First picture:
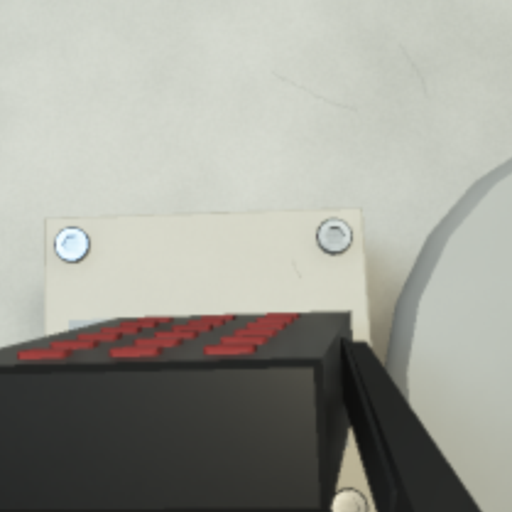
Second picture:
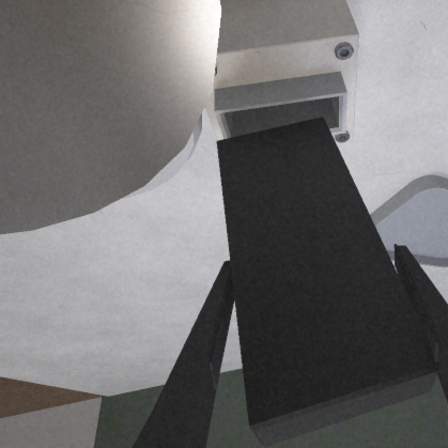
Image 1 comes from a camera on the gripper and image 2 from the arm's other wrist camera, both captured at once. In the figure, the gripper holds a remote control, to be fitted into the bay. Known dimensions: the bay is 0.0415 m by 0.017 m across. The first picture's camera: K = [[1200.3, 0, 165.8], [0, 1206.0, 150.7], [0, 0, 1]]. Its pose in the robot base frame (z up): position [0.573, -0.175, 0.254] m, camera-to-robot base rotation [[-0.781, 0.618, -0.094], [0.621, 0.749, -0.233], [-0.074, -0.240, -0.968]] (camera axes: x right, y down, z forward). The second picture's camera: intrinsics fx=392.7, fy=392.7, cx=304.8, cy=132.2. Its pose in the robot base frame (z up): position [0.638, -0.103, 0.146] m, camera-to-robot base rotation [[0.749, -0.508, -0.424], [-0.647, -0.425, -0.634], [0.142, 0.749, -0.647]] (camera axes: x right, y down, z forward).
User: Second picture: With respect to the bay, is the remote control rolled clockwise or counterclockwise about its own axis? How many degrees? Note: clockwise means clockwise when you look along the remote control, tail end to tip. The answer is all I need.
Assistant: 0 degrees

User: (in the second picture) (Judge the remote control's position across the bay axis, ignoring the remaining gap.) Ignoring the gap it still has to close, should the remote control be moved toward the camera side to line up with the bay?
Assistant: Yes

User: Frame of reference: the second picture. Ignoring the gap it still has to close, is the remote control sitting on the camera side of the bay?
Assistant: No

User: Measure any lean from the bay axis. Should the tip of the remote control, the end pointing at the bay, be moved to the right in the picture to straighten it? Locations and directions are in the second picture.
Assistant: Yes

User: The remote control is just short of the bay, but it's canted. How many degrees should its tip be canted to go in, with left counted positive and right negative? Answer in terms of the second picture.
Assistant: -6°

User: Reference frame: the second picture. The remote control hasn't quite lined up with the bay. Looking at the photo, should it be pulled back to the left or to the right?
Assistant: It should be pulled back to the right.

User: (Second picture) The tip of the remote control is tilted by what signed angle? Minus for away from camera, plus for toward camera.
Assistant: -9°

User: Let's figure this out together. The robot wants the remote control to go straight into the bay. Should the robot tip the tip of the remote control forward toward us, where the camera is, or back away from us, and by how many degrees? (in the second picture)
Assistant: Forward toward us, 9 degrees.
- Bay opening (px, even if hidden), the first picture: (205, 382)
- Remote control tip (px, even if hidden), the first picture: (234, 358)
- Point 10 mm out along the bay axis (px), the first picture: (203, 379)
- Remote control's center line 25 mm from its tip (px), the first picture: (212, 373)
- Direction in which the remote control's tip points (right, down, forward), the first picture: [0.18, 0.08, 0.98]
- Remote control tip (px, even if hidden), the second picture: (273, 141)
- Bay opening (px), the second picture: (284, 122)
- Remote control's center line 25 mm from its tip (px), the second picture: (287, 191)
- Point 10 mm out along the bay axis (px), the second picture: (287, 143)
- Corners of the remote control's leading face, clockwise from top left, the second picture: (219, 140), (320, 117), (322, 143), (227, 165)
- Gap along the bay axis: 5.3 mm
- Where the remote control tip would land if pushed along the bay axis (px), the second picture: (272, 131)
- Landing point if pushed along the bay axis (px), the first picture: (235, 360)

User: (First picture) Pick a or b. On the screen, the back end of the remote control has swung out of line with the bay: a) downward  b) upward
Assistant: a

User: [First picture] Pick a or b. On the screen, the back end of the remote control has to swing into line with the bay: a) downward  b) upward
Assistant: b
